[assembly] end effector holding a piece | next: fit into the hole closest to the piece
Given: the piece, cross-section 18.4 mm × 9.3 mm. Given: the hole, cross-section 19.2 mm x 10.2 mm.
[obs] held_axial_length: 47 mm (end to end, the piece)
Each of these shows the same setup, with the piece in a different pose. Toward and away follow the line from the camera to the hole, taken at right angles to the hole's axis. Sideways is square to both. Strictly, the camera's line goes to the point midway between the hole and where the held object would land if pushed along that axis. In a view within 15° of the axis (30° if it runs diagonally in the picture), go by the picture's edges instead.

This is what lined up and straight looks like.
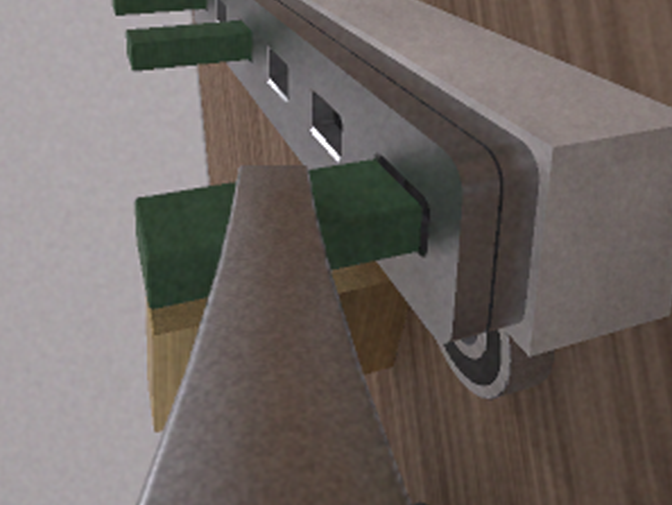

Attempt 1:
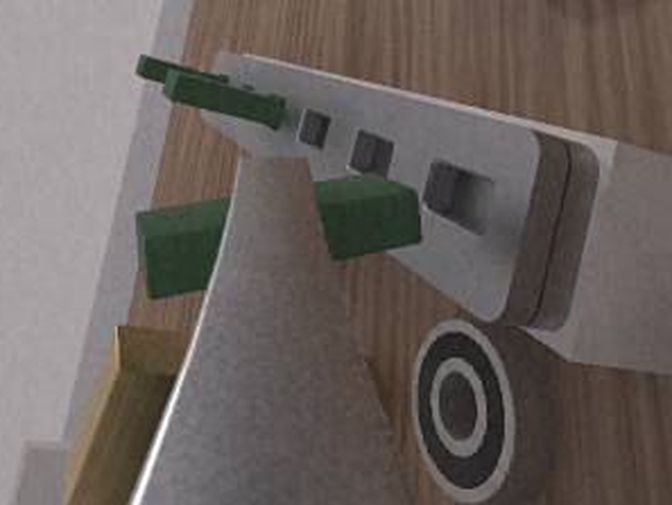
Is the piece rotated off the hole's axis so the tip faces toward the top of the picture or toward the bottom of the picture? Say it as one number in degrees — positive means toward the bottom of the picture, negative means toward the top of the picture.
-20
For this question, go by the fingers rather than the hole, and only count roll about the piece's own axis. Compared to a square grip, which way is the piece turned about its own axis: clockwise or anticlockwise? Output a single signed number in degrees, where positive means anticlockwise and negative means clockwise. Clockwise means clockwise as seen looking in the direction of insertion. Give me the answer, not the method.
18
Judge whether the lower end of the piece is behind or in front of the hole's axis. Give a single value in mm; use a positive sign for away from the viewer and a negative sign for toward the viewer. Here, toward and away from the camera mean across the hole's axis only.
-3
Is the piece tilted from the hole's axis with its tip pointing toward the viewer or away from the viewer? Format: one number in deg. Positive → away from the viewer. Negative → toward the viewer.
-6
